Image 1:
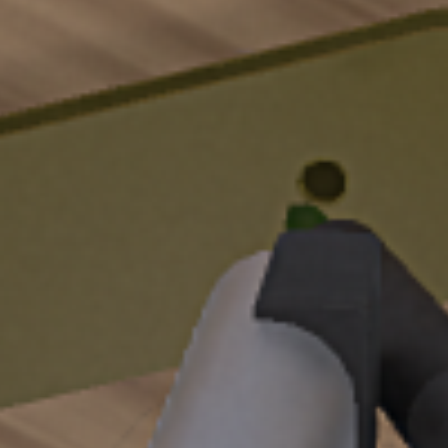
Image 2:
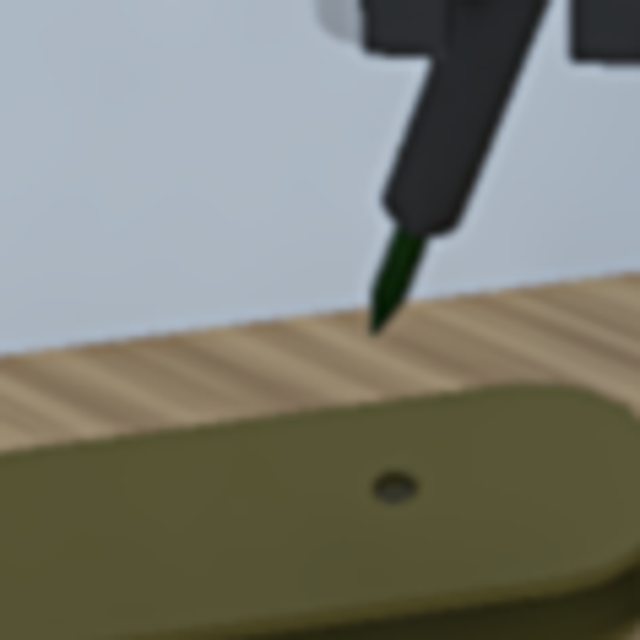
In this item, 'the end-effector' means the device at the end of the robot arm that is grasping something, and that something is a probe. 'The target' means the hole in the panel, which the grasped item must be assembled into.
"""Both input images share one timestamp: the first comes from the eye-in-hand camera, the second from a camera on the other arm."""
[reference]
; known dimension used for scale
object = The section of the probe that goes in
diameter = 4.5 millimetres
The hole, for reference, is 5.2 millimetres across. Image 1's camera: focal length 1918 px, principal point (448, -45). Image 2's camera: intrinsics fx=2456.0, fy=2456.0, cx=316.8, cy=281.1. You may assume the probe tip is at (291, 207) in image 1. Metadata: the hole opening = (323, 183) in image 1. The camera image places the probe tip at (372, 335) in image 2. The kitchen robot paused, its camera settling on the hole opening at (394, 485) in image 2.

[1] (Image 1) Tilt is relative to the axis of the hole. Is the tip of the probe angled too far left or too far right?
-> Too far left
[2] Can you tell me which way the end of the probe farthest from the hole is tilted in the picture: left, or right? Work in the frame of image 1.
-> Right
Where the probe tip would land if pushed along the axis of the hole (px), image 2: (381, 464)
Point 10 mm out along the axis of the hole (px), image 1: (316, 208)
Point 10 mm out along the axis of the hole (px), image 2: (390, 424)
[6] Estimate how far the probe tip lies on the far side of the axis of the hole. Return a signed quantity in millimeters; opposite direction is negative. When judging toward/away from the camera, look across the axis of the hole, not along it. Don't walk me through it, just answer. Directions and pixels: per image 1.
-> -2.5
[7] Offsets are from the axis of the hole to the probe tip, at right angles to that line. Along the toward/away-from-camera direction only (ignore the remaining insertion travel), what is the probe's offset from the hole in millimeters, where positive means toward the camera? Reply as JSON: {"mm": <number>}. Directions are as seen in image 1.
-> {"mm": 2.5}
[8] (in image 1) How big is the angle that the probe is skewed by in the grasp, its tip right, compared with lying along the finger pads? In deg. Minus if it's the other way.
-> -18
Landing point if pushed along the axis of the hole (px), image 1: (307, 157)
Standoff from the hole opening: 20.7 mm
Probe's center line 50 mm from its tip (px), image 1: (430, 379)
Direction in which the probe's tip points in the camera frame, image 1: [-0.30, -0.15, 0.94]
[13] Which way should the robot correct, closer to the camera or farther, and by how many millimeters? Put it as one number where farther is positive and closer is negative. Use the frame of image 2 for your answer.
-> -3.4 mm
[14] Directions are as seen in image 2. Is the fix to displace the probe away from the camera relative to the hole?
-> No
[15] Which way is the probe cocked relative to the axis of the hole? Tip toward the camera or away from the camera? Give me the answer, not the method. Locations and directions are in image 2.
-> Away
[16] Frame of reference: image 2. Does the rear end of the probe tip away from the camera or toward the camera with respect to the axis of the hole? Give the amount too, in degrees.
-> Toward, 3°
